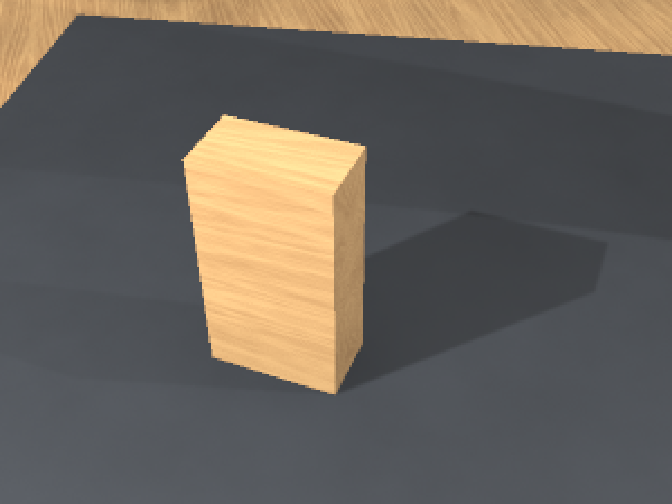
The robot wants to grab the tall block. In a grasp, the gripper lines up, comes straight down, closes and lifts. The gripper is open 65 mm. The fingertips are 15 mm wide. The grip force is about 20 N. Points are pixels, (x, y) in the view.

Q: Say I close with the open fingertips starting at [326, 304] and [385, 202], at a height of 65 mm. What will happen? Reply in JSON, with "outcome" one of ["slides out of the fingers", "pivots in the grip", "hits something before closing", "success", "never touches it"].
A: {"outcome": "success"}
